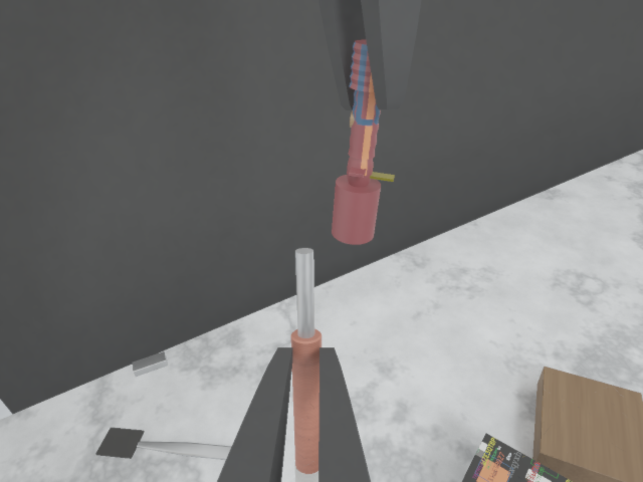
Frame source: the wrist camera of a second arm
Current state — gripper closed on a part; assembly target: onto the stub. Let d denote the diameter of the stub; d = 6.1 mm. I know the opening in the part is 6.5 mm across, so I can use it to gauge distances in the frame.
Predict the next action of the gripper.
Tilt the part's back end 4 degrees left and 14 degrees farther from the camera, pivoting on its leading end. Shift the part 1.65 cm left and 0.72 cm closer to the camera. Then push it straight on.
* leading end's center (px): [352, 233]
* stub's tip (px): [304, 251]
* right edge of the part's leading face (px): [373, 234]
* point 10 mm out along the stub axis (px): [303, 222]
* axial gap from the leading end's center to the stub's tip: 0.38 cm
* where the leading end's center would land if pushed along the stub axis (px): [352, 244]
